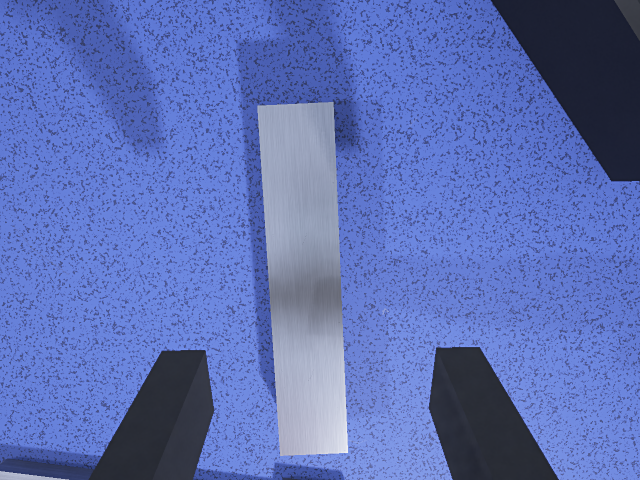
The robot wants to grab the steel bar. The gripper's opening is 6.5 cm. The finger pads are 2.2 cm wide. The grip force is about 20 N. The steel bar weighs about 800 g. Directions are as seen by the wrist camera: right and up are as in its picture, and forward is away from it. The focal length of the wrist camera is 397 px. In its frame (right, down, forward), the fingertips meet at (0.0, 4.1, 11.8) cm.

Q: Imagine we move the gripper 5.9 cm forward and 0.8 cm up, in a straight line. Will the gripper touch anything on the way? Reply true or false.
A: false
